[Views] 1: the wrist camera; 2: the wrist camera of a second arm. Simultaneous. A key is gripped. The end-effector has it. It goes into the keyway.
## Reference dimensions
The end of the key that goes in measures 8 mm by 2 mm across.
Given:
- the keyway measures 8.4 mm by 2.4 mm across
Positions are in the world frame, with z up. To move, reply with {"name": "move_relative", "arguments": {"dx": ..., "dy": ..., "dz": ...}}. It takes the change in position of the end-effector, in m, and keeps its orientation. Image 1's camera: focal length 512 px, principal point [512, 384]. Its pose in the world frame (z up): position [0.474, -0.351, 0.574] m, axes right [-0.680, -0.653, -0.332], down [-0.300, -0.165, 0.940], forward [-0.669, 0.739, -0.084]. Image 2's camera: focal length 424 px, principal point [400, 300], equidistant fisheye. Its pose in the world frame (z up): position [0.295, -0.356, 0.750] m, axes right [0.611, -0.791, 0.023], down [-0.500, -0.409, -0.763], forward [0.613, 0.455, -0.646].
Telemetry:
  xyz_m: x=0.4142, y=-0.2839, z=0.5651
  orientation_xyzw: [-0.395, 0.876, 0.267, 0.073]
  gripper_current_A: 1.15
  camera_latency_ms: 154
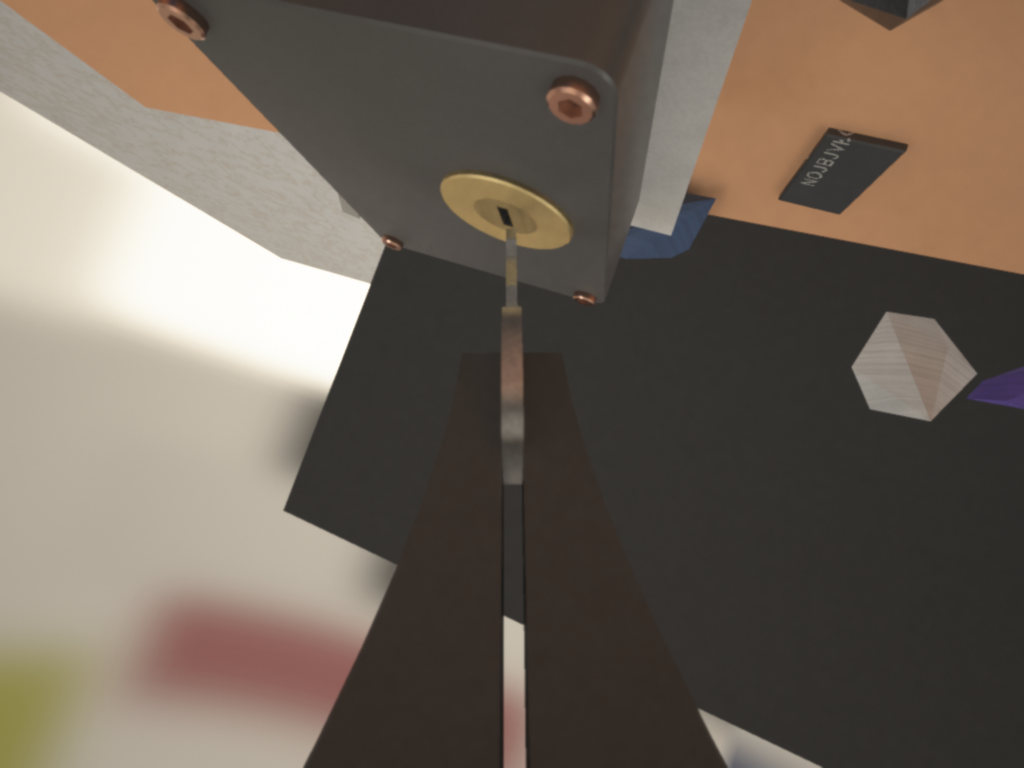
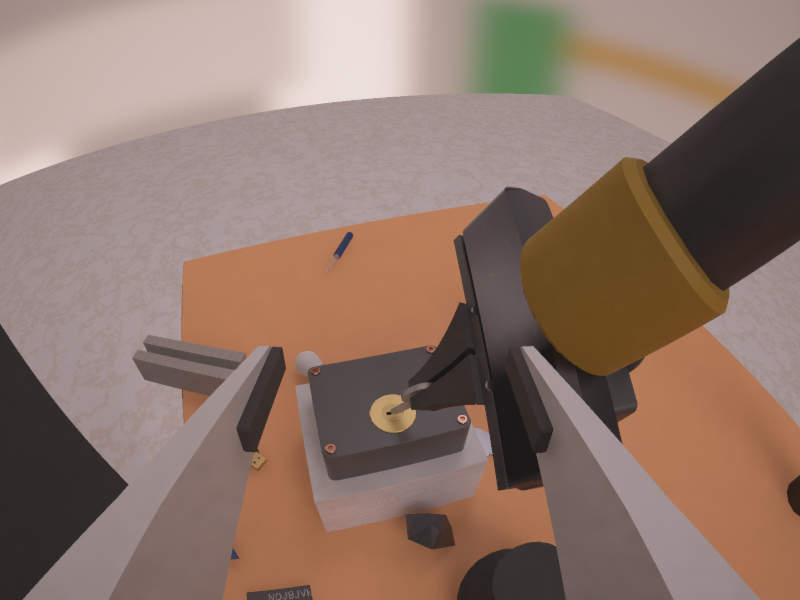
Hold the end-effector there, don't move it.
{"name": "move_relative", "arguments": {"dx": 0.0000, "dy": 0.0000, "dz": 0.0000}}
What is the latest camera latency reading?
154 ms
